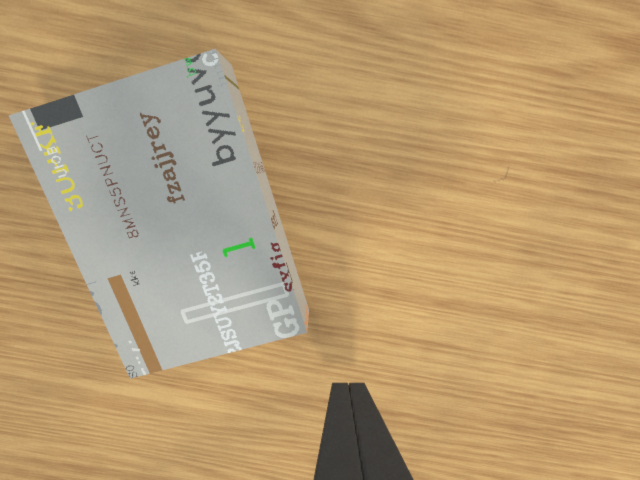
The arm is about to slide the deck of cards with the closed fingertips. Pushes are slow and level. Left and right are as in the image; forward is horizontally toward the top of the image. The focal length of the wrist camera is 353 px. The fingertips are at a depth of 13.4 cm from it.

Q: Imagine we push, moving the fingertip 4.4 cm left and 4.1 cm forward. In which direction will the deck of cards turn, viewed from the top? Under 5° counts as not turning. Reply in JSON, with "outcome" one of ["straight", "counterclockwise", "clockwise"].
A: {"outcome": "straight"}

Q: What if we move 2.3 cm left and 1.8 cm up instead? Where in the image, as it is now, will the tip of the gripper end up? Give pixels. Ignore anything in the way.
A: [282, 431]

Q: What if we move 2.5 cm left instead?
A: [280, 394]

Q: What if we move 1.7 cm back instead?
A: [346, 433]
